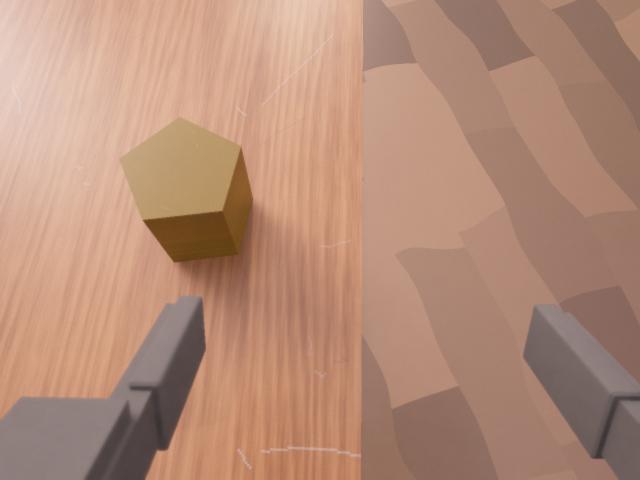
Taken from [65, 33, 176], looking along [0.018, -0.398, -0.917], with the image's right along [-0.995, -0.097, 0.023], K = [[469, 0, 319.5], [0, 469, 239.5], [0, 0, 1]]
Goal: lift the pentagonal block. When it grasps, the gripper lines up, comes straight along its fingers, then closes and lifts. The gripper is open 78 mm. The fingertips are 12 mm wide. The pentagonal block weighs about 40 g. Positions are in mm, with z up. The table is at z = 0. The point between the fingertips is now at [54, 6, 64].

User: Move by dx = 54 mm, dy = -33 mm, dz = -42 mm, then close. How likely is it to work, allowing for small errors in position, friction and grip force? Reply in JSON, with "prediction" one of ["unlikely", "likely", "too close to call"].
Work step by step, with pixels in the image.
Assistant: Open fingertips: [96, 243] and [317, 248]
Their height above the table: 22 mm
Way in: clear.
The fingers overlap it by 4 mm from their tips.
They only catch its edge, so the first finger pushes it aside.
Answer: {"prediction": "unlikely"}
